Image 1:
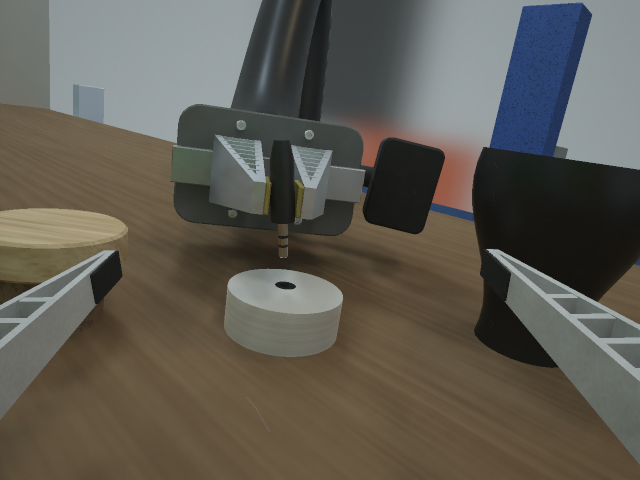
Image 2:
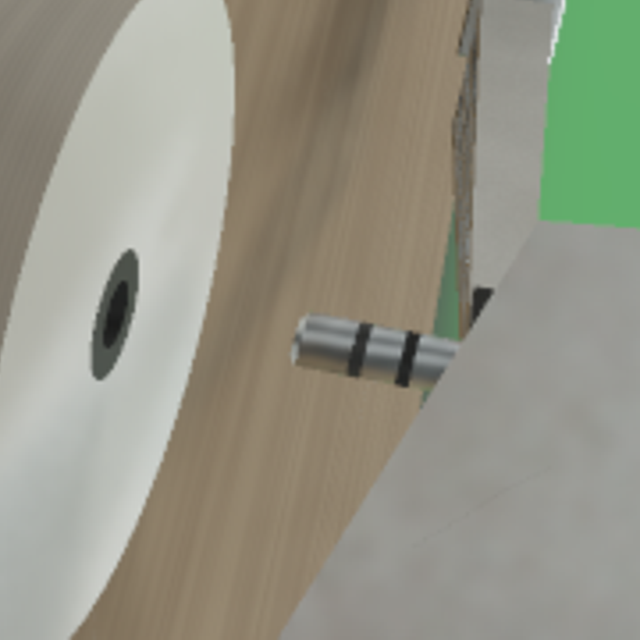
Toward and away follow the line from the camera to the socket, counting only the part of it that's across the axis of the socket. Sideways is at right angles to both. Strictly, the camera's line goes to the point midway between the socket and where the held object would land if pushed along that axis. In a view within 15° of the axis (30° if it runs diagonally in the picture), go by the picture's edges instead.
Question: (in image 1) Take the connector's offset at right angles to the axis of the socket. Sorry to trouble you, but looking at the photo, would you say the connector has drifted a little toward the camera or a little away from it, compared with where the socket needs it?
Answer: toward
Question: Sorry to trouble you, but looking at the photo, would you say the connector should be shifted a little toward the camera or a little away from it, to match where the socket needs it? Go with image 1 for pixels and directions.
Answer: away
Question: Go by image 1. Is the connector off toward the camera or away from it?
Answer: toward
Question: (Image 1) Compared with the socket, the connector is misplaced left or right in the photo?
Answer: Left
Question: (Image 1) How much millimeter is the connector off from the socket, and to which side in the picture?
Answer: 2.2 mm to the left
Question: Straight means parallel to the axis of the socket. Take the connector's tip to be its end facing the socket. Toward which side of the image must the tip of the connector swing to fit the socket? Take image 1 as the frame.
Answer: Left
